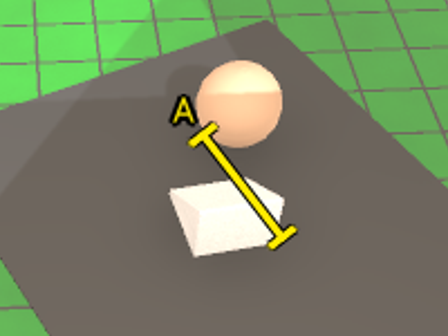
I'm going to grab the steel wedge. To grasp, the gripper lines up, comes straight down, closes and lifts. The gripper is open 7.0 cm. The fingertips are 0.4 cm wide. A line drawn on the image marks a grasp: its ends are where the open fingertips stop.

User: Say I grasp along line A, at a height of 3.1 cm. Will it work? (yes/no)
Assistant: no
